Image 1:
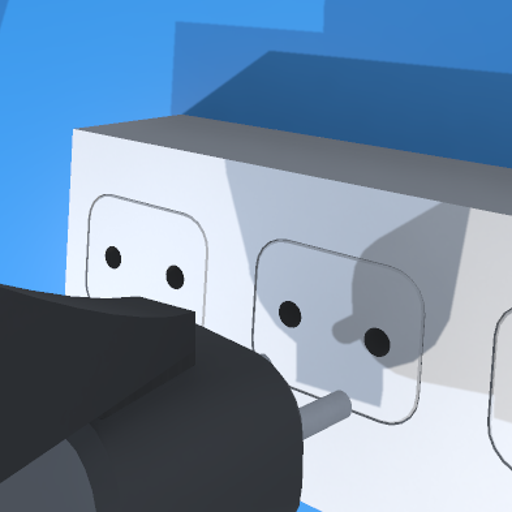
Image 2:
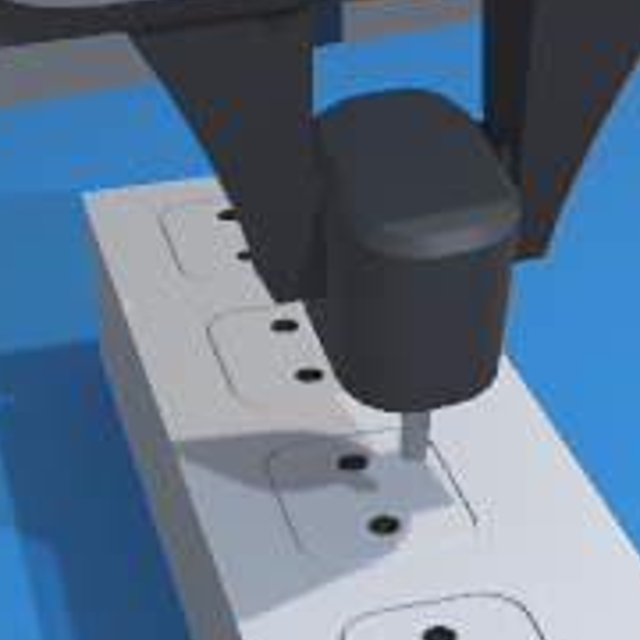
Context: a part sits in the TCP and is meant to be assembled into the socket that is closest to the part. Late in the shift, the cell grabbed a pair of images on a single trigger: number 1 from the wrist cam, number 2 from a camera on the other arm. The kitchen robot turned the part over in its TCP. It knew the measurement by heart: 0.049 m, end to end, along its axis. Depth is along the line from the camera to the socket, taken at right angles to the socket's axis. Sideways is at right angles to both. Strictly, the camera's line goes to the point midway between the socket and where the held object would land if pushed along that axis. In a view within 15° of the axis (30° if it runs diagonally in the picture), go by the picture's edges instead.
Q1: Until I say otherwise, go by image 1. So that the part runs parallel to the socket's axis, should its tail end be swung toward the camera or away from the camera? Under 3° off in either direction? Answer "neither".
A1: toward
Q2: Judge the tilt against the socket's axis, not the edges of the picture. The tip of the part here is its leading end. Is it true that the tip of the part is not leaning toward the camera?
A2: No
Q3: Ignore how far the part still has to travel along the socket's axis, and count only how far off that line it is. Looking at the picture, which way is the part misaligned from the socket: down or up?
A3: Down
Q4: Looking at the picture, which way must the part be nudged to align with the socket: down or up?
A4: Up
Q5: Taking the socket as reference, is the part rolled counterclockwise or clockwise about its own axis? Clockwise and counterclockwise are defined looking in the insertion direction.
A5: counterclockwise
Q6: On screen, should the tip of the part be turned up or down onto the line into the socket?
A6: up
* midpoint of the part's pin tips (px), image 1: [303, 383]
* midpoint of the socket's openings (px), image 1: [331, 327]
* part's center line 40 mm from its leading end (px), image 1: [98, 470]
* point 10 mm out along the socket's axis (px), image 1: [305, 346]
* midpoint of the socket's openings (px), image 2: [368, 493]
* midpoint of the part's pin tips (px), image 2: [393, 413]
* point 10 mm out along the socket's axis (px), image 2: [367, 441]
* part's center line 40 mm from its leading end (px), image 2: [408, 212]
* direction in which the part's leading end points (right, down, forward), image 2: [-0.04, 0.58, 0.81]
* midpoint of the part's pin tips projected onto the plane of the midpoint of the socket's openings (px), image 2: [393, 482]
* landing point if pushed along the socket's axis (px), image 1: [338, 355]
